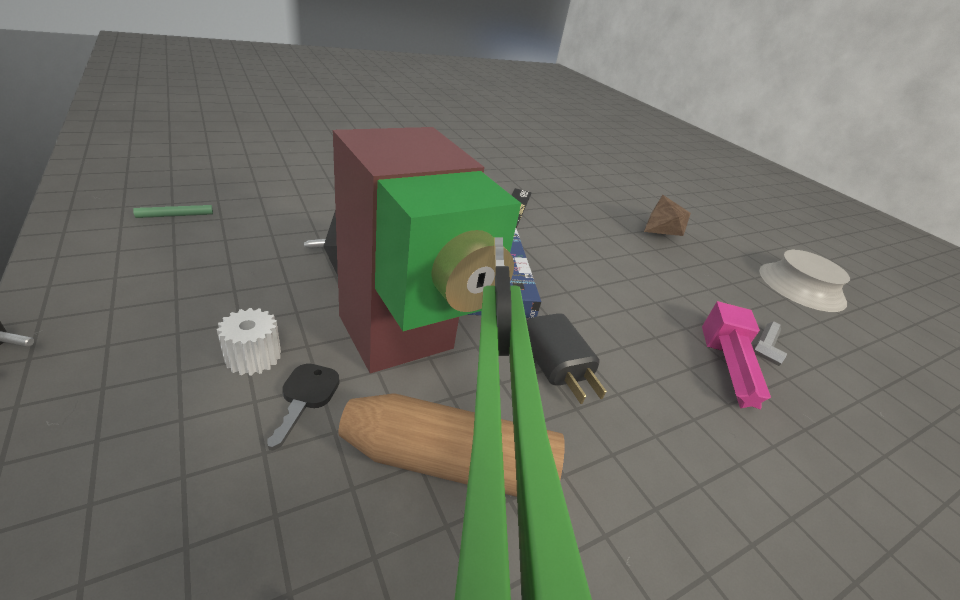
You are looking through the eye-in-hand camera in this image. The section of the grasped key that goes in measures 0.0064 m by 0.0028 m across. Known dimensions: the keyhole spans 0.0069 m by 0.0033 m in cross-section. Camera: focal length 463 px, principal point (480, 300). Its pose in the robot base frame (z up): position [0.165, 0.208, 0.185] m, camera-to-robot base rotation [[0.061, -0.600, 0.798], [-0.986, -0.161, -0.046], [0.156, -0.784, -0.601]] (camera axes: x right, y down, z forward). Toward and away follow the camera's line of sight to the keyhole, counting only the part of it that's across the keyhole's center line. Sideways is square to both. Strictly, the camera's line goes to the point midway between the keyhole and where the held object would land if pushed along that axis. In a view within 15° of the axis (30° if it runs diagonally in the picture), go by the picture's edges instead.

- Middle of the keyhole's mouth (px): (480, 280)
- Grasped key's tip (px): (498, 239)
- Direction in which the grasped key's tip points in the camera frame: [0.00, -0.67, 0.74]
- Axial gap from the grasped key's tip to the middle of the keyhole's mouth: 2.1 mm
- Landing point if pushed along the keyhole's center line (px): (495, 236)
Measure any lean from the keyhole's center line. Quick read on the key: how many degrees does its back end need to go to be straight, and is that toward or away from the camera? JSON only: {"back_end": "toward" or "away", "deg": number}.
{"back_end": "away", "deg": 19}
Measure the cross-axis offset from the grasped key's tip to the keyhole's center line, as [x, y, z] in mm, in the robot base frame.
[-1.5, 2.2, -19.0]
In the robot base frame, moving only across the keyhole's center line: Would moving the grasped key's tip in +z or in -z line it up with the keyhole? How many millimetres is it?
19.0 mm -z
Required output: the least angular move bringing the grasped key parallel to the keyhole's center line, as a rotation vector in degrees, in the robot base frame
[-3, 4, 30]
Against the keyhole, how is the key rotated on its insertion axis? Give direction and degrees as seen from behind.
Anticlockwise 10°
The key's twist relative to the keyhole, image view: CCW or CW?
CCW
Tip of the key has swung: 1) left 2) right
2
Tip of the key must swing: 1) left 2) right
1
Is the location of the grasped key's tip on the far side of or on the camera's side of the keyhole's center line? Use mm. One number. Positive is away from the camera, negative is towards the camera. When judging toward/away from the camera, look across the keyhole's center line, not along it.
-11.6
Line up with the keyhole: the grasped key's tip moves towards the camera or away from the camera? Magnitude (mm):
11.6 mm away
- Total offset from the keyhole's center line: 19.1 mm
